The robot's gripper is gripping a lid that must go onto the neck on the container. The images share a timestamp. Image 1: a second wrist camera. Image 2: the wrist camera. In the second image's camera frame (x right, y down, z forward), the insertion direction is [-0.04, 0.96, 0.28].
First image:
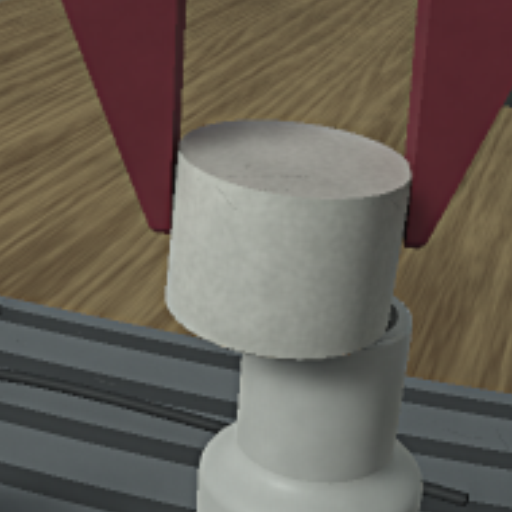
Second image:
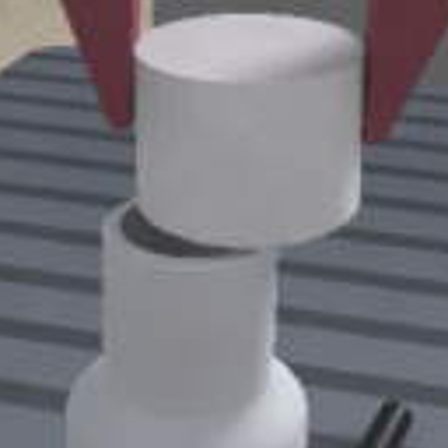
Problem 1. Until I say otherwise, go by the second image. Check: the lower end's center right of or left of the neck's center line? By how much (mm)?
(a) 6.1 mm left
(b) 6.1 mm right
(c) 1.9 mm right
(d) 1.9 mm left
b
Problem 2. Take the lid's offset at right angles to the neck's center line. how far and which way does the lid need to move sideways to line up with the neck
6.1 mm left
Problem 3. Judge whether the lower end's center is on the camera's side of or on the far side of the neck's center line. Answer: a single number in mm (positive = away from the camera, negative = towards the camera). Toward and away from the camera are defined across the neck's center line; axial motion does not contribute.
3.7
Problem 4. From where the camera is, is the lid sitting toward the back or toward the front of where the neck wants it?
back
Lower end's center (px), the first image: (277, 307)
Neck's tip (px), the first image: (330, 308)
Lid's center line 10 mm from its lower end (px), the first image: (287, 222)
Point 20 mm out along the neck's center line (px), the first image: (348, 139)
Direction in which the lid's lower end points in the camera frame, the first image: [-0.12, 0.95, 0.28]
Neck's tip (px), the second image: (191, 224)
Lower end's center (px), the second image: (248, 198)
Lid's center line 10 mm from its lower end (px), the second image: (248, 112)
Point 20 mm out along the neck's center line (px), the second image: (195, 45)
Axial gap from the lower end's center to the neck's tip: 1.4 mm
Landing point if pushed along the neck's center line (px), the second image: (247, 210)
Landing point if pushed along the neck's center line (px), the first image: (275, 319)
